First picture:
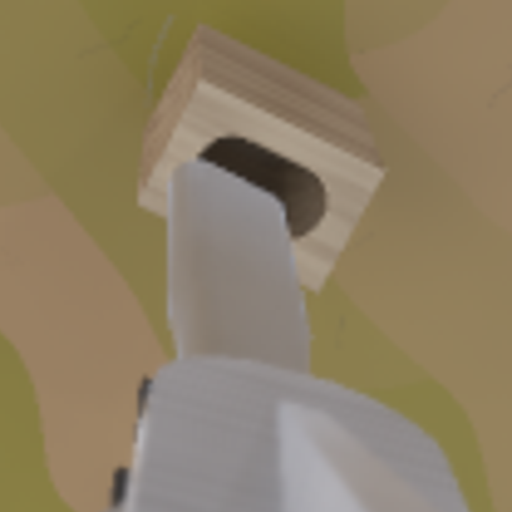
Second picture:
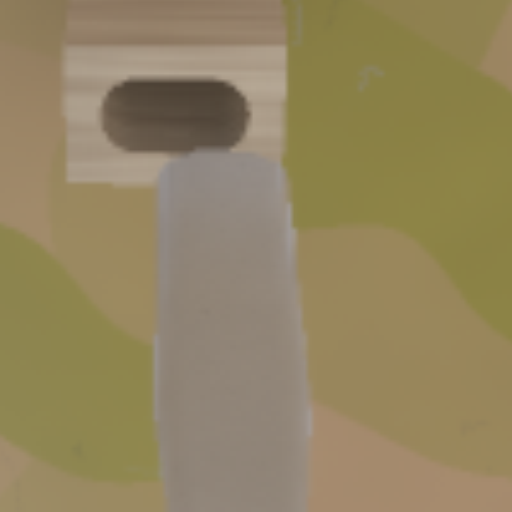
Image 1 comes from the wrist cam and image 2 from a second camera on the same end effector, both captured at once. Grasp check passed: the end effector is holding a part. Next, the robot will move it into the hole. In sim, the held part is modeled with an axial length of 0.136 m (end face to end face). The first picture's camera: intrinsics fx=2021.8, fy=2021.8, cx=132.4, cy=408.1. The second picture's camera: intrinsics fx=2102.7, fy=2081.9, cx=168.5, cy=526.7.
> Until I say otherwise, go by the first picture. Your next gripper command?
Shift the part 0.0042 m right and 0.0023 m toward the bottom of the picture. Then slide it straight in.
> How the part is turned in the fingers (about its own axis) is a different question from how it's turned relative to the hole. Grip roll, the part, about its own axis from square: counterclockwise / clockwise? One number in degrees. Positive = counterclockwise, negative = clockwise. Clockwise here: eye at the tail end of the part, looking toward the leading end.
-12
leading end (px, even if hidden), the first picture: (225, 194)
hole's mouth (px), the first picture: (260, 188)
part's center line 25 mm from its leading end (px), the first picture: (232, 254)
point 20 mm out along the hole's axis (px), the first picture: (266, 235)
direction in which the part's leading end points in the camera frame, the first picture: [0.02, -0.34, 0.94]
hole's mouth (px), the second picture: (174, 116)
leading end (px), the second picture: (221, 166)
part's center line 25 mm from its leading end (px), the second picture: (227, 285)
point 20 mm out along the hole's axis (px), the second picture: (175, 198)
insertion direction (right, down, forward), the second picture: [0.00, -0.58, 0.82]
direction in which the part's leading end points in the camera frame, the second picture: [0.00, -0.59, 0.81]
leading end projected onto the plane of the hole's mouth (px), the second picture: (219, 118)
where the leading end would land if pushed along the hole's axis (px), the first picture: (224, 167)
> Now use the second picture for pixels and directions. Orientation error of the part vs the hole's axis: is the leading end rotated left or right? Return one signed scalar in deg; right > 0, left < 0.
0
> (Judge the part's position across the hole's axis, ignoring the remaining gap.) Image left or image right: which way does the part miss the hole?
Image right
